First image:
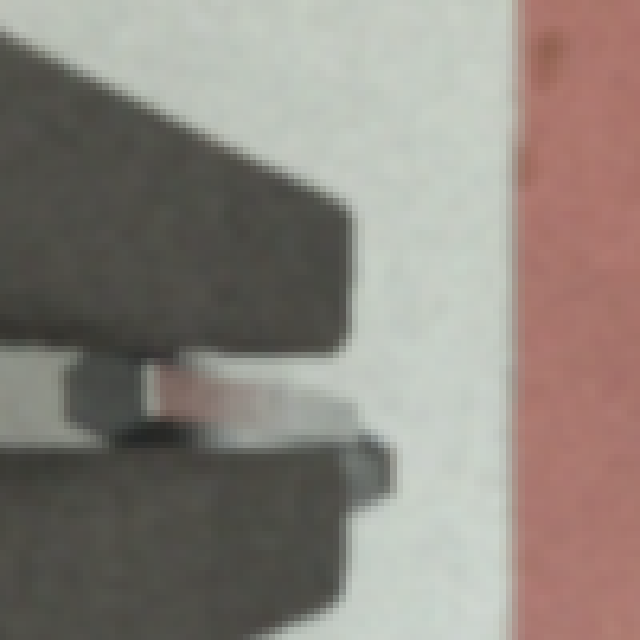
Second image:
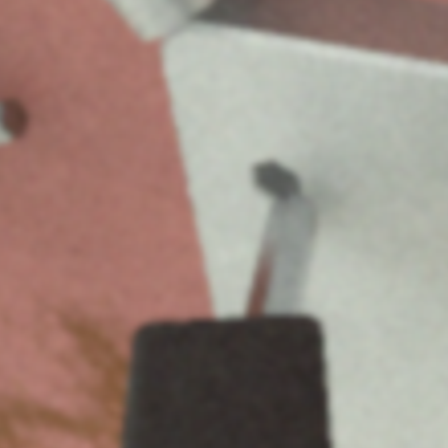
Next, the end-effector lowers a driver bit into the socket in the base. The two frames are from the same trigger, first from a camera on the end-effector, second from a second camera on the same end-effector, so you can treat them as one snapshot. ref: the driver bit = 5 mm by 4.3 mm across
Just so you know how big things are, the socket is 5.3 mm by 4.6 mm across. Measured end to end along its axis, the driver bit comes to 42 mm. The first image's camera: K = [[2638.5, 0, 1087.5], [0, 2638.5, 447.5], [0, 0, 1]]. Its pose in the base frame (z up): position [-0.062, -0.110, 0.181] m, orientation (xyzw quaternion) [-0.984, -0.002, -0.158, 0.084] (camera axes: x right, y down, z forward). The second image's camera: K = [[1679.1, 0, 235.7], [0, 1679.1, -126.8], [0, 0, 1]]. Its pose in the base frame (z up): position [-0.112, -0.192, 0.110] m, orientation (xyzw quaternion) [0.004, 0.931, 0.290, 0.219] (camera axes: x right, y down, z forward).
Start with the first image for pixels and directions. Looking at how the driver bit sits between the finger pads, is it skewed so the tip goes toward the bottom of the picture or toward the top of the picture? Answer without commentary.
Down

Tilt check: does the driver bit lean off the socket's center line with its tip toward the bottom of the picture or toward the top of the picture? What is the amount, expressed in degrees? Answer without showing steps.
8° up

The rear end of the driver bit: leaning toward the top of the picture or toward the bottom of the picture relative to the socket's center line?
Down

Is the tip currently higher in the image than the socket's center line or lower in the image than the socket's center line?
Higher

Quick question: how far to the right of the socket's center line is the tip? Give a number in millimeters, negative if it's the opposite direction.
-1.9

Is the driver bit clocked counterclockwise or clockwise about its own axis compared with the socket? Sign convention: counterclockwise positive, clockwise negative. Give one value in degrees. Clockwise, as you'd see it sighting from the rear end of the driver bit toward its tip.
4

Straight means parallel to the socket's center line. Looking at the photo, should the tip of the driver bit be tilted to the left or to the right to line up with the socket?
To the left.

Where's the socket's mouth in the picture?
[353, 469]

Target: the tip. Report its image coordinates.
[325, 426]

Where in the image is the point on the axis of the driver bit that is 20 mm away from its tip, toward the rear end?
[237, 412]

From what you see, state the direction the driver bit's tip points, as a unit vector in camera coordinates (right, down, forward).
[-0.04, 0.03, 1.00]

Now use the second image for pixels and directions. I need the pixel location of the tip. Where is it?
[294, 212]

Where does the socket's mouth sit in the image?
[276, 183]

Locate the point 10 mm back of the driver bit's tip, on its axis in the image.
[279, 282]

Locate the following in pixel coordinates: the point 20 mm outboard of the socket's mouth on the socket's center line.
[185, 343]

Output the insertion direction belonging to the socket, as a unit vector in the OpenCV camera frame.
[0.41, -0.54, 0.74]

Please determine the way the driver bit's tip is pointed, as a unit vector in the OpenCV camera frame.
[0.16, -0.44, 0.89]

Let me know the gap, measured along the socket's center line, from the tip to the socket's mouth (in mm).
0.7

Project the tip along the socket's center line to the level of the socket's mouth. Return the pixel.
[297, 207]

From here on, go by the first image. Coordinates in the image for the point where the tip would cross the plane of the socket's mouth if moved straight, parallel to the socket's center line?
[324, 428]

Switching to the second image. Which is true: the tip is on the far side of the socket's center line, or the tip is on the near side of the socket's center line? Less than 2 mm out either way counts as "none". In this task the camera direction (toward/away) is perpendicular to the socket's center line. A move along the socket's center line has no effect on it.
none

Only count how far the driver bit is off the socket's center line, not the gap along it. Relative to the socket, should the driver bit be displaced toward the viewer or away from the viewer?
Toward the viewer
